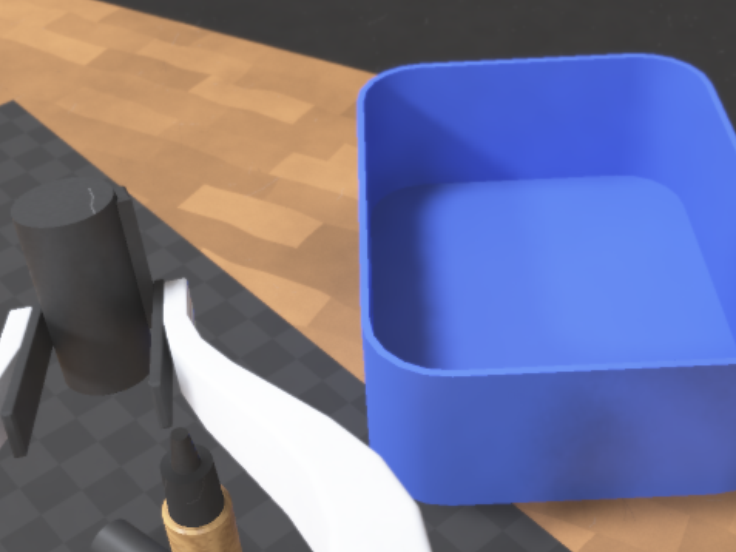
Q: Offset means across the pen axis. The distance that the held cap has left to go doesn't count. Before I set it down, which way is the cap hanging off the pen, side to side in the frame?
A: Left

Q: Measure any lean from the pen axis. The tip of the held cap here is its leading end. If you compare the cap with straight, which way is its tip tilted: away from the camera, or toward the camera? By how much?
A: Toward the camera, 8 degrees

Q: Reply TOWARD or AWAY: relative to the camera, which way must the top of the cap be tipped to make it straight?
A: TOWARD

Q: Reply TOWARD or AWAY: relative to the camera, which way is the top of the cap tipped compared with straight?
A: AWAY
